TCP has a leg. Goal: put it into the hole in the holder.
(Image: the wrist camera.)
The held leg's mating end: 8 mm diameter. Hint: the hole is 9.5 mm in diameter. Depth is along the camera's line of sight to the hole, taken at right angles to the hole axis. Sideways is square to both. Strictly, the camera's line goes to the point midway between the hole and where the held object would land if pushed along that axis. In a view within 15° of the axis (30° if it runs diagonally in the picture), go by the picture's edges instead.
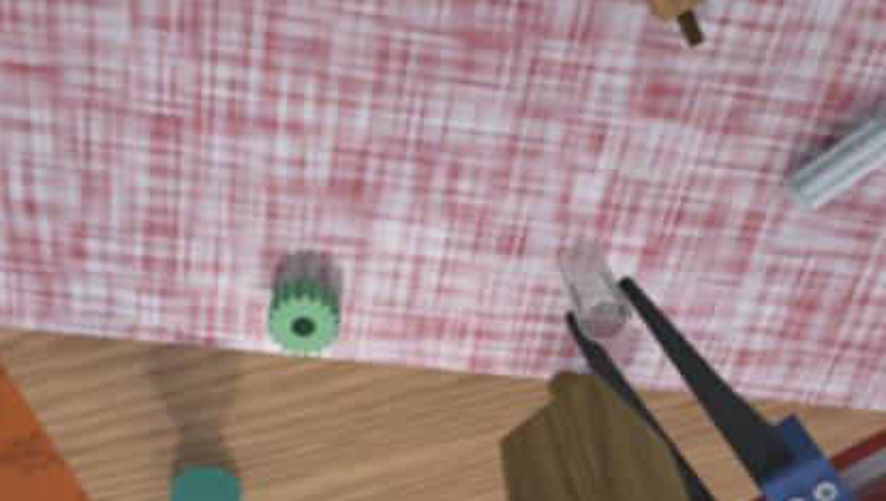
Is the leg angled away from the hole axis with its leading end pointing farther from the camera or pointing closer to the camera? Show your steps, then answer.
If it were straight, the leg would be seen about 31° from end-on
It's seen about 32° from end-on
Its tail end leans 32 - 31 = 1° farther from the camera, so its leading end points closer to the camera
Answer: Closer
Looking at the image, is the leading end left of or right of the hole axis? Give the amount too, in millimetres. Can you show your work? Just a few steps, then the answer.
Leading end at (566, 385), hole at (605, 320)
Gap along the axis ≈ 29.3 mm
Pushed straight in, it lands at (547, 322)
Its miss has a component of 55.1 px left
Scale that way ≈ 4.44 px/mm
Offset = 55.1 / 4.44 = 12.4 mm
Answer: Left, 12.4 mm
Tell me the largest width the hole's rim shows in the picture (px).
42 px
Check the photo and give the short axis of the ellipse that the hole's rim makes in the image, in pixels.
37 px
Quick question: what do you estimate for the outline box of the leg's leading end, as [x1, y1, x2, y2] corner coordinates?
[547, 369, 586, 402]
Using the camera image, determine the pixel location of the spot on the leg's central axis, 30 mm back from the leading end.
(592, 480)
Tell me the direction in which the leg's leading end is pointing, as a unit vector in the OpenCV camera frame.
[0.00, -0.42, 0.91]
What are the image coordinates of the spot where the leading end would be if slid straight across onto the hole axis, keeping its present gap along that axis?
(633, 383)
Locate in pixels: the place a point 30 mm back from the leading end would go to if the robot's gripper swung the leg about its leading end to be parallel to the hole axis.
(593, 475)
